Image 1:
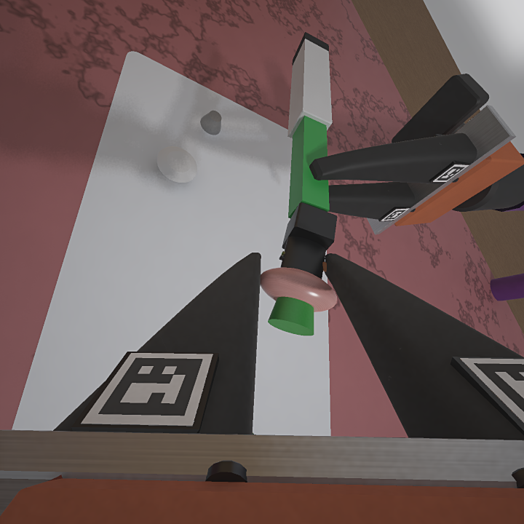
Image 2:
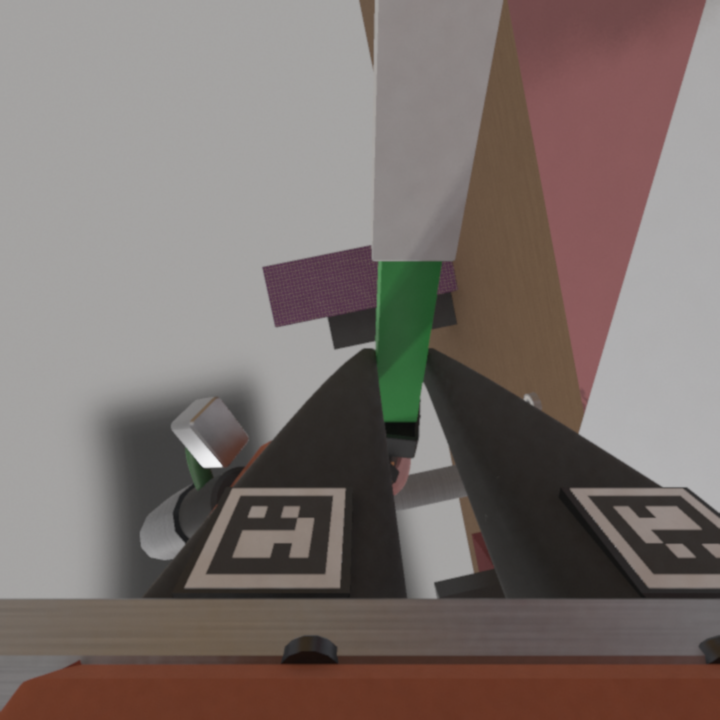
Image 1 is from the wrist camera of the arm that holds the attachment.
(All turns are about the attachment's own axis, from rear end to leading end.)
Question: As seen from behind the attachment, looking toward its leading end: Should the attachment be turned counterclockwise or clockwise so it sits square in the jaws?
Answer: Counterclockwise
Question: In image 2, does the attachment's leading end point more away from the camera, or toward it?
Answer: Toward
